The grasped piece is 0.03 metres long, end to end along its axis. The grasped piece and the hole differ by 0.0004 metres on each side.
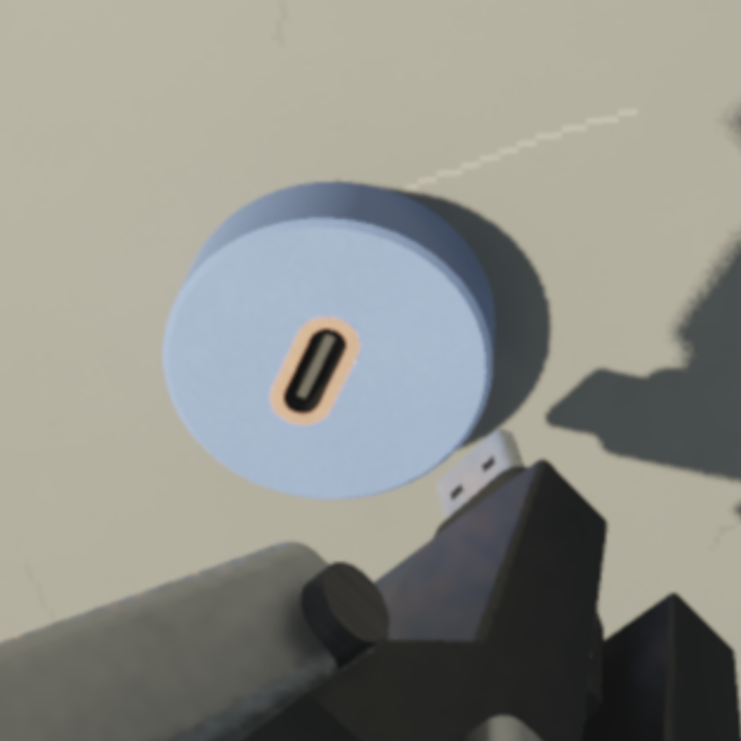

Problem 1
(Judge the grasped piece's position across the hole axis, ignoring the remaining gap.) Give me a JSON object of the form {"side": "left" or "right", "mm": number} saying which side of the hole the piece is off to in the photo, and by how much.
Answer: {"side": "right", "mm": 14.7}
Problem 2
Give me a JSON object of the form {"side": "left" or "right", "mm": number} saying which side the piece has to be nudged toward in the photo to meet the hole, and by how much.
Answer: {"side": "left", "mm": 14.7}
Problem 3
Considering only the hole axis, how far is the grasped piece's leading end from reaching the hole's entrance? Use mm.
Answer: 4.9 mm
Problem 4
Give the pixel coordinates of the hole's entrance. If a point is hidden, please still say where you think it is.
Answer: [314, 371]
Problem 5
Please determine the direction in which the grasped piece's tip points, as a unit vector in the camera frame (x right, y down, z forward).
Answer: [-0.32, -0.47, 0.82]
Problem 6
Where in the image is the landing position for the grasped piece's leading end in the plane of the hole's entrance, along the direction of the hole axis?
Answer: [477, 430]
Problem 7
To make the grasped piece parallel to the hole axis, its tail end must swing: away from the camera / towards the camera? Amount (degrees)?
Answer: 3° towards
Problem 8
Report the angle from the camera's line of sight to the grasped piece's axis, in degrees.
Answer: 40
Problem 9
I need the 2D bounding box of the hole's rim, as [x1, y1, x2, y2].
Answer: [283, 327, 346, 413]
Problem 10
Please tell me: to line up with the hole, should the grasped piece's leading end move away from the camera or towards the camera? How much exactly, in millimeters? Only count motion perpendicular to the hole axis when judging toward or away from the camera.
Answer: 3.9 mm towards
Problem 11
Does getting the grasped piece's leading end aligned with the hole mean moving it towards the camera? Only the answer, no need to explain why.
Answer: yes
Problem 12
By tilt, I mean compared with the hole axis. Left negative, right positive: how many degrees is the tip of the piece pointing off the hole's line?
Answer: -13°
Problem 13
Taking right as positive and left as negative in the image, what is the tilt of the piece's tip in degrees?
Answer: -13°
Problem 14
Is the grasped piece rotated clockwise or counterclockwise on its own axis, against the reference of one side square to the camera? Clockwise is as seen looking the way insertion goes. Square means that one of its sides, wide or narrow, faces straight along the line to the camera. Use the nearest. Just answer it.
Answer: counterclockwise
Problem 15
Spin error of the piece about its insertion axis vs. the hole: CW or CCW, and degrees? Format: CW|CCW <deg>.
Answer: CW 23
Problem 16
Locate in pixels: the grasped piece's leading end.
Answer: [475, 461]
